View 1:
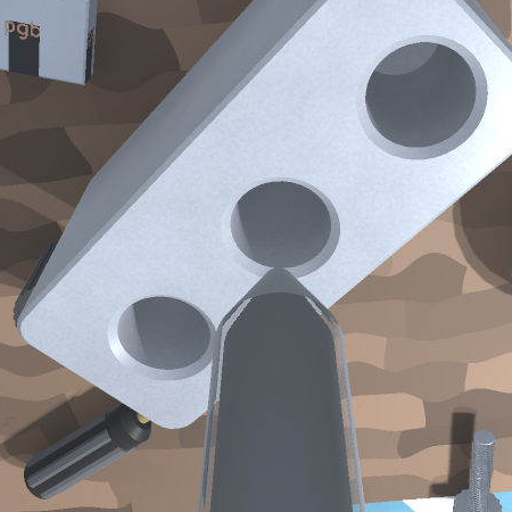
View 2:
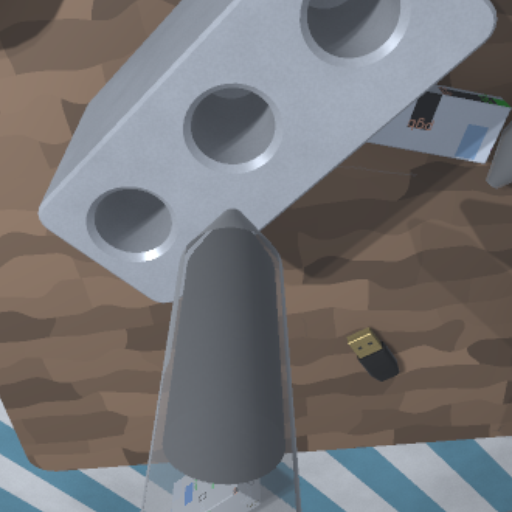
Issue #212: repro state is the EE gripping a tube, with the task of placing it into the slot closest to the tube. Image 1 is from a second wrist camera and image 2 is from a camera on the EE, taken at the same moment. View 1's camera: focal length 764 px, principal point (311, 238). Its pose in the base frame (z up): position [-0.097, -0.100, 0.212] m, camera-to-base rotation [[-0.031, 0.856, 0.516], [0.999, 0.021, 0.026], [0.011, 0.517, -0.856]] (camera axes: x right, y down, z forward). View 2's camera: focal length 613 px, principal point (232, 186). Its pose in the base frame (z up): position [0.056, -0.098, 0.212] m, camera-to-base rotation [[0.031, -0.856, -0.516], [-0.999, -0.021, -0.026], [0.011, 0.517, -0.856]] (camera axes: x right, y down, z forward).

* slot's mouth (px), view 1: (280, 230)
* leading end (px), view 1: (278, 279)
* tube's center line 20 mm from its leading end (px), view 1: (279, 352)
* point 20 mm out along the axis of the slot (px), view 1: (278, 283)
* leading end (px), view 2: (232, 218)
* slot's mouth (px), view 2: (233, 130)
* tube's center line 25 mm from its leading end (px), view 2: (229, 292)
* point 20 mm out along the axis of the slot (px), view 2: (234, 169)
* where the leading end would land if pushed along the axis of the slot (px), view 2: (231, 155)
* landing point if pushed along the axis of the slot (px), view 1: (282, 201)
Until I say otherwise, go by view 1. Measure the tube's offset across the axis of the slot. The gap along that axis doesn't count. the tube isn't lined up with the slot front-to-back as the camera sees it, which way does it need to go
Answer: back, away from the camera
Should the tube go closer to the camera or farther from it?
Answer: Farther
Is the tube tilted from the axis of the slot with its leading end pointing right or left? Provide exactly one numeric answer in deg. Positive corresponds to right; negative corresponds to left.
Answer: -2
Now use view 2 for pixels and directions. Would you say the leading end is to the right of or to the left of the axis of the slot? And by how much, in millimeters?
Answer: 0.6 mm left
